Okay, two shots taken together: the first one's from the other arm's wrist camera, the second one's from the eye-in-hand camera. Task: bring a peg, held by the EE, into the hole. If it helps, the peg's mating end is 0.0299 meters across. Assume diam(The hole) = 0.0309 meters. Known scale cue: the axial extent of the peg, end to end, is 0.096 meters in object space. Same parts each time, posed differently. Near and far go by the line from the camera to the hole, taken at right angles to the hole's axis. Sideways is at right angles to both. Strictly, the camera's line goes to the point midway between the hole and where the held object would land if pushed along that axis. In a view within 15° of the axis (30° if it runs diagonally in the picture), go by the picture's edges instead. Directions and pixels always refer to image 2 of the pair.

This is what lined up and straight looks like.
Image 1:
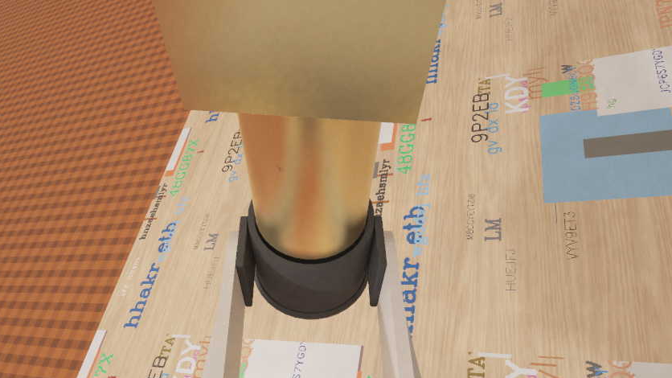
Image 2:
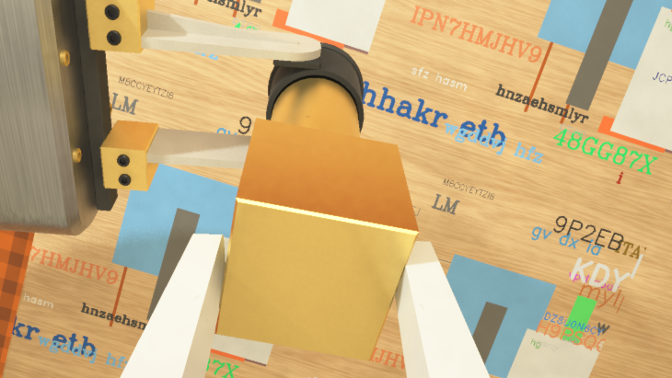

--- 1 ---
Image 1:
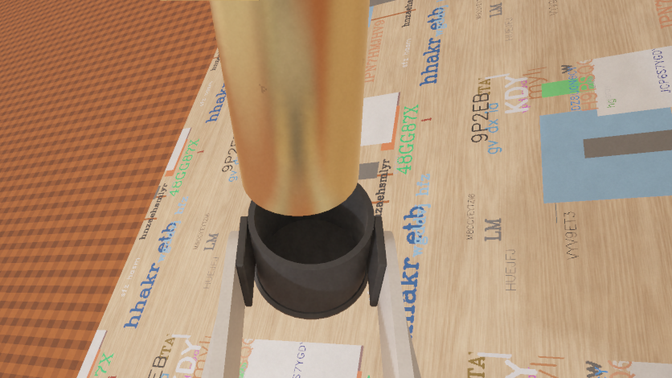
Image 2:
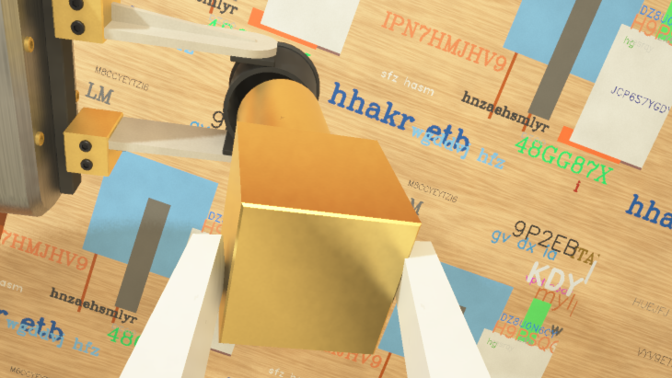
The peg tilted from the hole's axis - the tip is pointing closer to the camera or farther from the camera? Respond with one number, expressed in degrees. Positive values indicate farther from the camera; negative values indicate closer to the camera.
2
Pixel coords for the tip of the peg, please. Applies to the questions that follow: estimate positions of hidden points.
(279, 119)
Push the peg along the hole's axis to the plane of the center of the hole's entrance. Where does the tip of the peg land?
(280, 108)

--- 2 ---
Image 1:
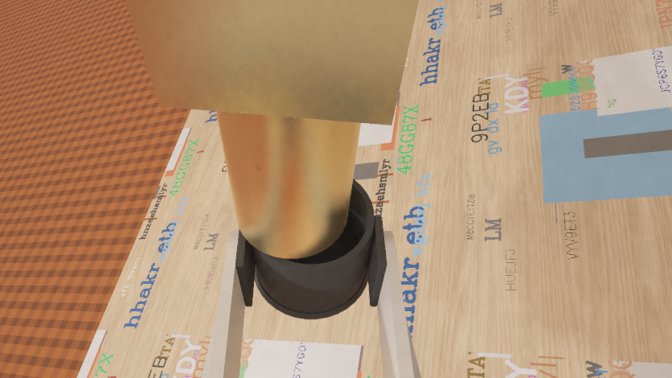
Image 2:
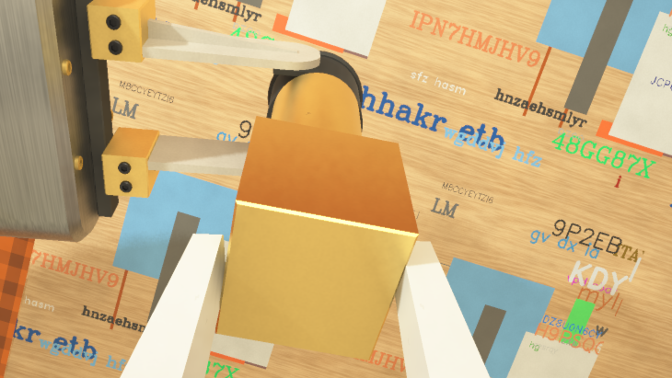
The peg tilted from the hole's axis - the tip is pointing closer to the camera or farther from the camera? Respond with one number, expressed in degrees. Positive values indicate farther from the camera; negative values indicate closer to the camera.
-1
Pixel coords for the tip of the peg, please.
(315, 113)
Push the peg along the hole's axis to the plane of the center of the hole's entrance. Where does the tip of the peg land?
(315, 112)

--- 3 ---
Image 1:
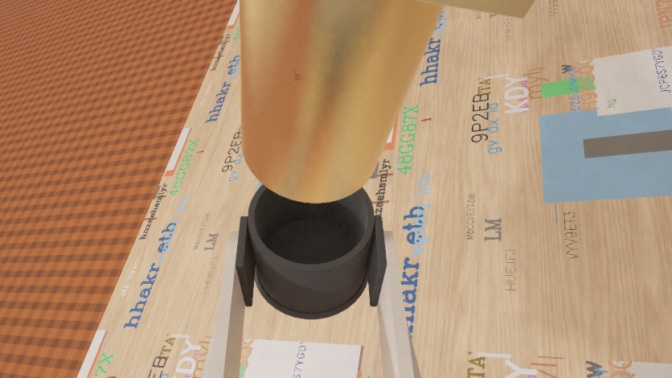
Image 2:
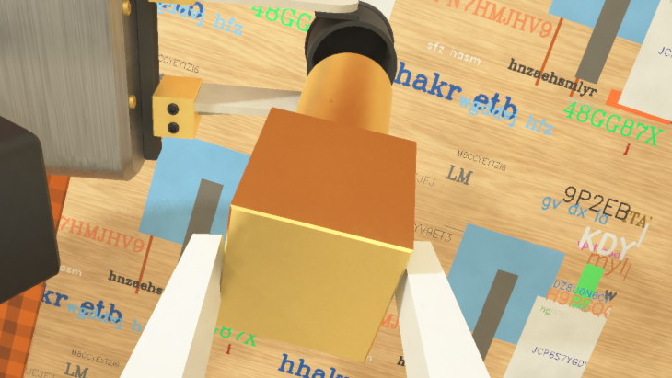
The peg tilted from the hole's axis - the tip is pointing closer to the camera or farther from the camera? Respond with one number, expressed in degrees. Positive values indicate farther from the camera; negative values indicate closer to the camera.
-5
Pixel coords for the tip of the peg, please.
(347, 94)
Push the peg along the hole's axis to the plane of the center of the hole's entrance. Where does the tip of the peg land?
(345, 67)

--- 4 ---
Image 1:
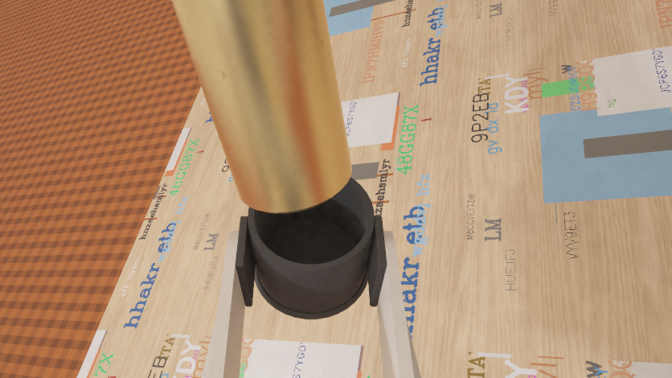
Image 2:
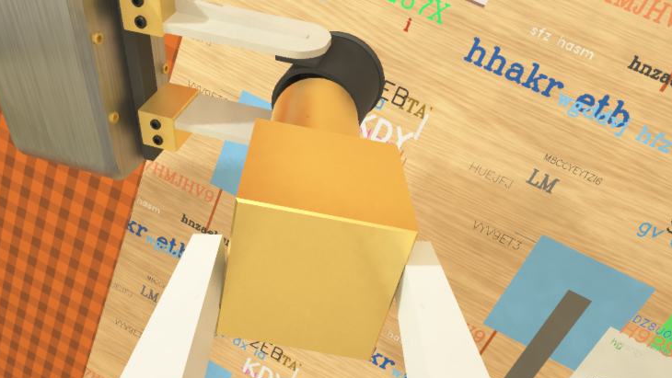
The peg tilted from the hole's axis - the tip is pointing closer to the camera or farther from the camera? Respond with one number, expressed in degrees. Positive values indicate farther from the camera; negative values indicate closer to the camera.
19
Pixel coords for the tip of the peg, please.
(314, 118)
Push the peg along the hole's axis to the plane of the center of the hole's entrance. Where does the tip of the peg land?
(323, 105)
